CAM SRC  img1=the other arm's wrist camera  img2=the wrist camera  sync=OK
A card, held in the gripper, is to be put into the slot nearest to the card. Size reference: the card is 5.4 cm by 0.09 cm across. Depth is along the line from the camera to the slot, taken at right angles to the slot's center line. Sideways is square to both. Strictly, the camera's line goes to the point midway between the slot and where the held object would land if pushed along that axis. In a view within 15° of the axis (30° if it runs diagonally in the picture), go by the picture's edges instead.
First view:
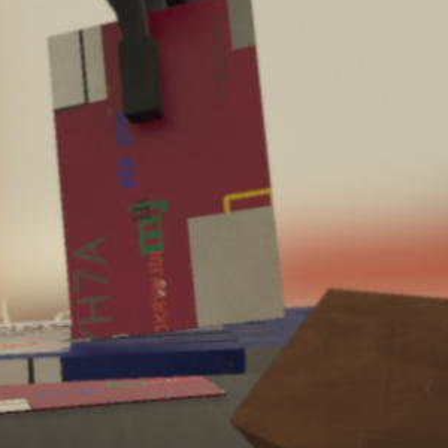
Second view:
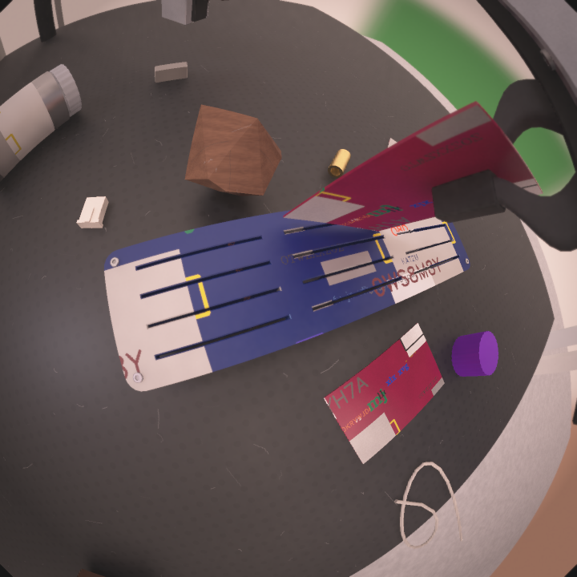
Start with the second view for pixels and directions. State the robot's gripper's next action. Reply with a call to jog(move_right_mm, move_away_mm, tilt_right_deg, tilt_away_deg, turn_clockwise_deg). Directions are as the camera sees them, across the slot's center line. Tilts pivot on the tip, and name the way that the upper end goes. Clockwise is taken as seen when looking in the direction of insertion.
jog(-0.4, 2.4, -15, 7, -15)
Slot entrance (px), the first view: (168, 343)
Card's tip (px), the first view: (174, 330)
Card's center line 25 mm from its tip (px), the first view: (165, 236)
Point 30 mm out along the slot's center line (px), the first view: (163, 227)
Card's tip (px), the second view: (336, 223)
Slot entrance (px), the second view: (335, 223)
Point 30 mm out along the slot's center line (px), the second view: (367, 187)
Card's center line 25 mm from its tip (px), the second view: (370, 210)
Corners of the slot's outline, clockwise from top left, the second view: (286, 230), (373, 216), (374, 218), (287, 233)
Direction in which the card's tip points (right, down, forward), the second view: [-0.38, 0.00, 0.92]
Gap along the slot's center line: 3.0 mm
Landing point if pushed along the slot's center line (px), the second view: (333, 226)
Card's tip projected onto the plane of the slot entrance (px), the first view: (175, 342)
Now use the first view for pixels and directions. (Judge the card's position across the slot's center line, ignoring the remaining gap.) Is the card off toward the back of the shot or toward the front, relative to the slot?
Toward the back
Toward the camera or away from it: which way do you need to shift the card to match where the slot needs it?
Toward
